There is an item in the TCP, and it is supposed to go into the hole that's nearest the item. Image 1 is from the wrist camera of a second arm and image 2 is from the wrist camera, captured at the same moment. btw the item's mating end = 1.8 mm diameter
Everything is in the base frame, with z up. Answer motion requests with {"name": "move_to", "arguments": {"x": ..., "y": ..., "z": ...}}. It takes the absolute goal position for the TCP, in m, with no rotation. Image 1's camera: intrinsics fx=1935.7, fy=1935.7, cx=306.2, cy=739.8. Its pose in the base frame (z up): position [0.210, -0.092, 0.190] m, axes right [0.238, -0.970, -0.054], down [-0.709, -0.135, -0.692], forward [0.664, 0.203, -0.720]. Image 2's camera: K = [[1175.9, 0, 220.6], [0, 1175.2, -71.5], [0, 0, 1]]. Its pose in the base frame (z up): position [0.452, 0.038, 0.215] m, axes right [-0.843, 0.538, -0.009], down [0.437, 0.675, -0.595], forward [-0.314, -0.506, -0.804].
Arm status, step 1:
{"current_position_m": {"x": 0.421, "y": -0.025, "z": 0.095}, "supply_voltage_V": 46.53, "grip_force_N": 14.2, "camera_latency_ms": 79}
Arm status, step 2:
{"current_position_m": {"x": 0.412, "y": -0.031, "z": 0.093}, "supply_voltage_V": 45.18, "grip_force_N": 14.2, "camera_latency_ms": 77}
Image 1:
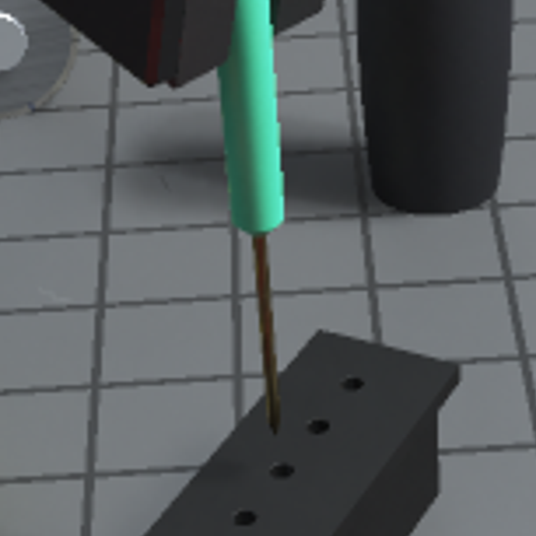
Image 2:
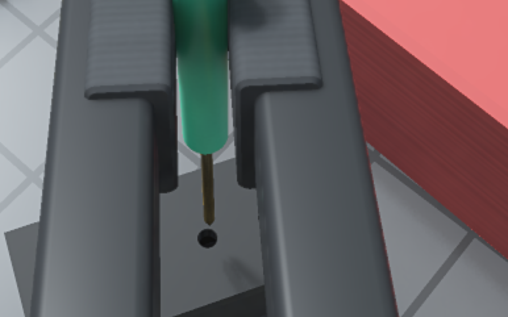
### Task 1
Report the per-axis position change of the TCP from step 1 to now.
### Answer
{"x": -0.009, "y": -0.006, "z": -0.002}
